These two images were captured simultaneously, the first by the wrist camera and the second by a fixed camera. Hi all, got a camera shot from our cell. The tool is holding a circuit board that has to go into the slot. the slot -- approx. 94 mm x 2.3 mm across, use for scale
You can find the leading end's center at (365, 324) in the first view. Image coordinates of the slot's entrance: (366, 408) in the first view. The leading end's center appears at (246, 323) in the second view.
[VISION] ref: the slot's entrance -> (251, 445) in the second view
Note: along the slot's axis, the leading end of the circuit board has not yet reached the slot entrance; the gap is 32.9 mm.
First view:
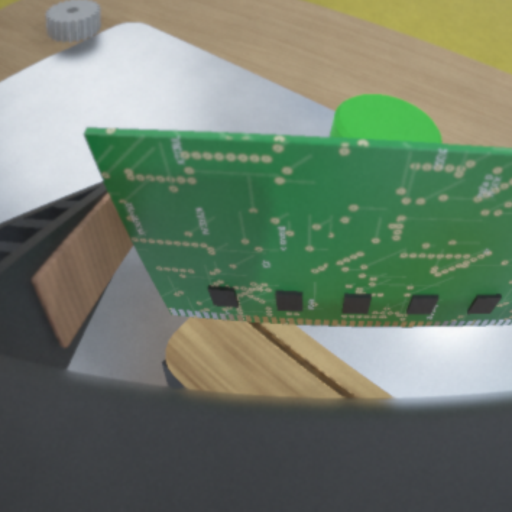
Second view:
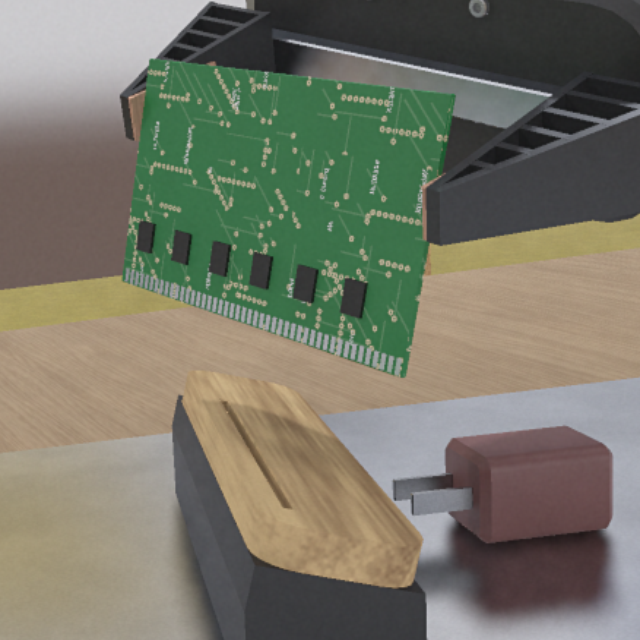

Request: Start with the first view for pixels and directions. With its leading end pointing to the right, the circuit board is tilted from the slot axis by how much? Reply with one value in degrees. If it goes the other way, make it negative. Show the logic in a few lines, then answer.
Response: Leading end at (365, 324)
50 mm back along its center line: (398, 191)
If it were straight, that would be at (397, 214)
The difference has a component of 2.8 px to the right
At about 6.67 px/mm, that's 2.8 / 6.67 = 0.4 mm
Its rear end leans asin(0.4 / 50) = 0° that way
Final answer: 0

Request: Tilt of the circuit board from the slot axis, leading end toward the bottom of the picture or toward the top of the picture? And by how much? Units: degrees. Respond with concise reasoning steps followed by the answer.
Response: Leading end at (365, 324)
50 mm back along its center line: (398, 191)
If it were straight, that would be at (397, 214)
The difference has a component of 23.5 px toward the top of the picture
At about 5.66 px/mm, that's 23.5 / 5.66 = 4.2 mm
Its rear end leans asin(4.2 / 50) = 5° that way, so its leading end points toward the bottom of the picture
Final answer: Down, 5°

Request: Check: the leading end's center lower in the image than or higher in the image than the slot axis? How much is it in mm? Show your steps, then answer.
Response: Leading end at (365, 324), slot at (366, 408)
Gap along the axis ≈ 32.9 mm
Pushed straight in, it lands at (355, 358)
Its miss has a component of 49.6 px toward the top of the picture
Scale that way ≈ 3.24 px/mm
Offset = 49.6 / 3.24 = 15.3 mm
Final answer: Higher, 15.3 mm

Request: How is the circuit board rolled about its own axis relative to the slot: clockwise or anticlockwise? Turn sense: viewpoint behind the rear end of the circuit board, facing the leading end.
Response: Anticlockwise

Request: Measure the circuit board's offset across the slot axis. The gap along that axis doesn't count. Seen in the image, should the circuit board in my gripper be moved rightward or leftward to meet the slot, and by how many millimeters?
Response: Rightward, 3.1 mm

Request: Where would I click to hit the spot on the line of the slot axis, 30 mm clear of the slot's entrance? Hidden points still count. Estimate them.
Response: (378, 389)

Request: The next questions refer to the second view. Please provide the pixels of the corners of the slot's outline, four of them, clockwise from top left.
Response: (221, 400), (229, 401), (292, 506), (282, 504)

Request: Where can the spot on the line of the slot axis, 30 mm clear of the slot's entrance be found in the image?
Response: (276, 333)

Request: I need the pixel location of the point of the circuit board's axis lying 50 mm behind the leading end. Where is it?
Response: (276, 117)

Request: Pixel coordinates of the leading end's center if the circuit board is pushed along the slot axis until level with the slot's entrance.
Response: (219, 452)
